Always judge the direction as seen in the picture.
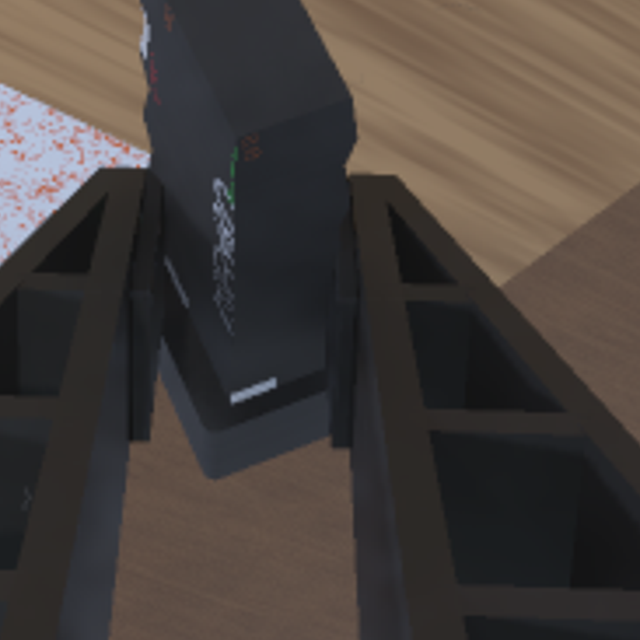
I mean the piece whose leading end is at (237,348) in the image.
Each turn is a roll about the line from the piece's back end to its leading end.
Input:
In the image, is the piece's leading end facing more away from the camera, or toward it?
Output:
away
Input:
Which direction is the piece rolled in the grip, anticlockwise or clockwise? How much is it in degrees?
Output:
24.5 degrees anticlockwise
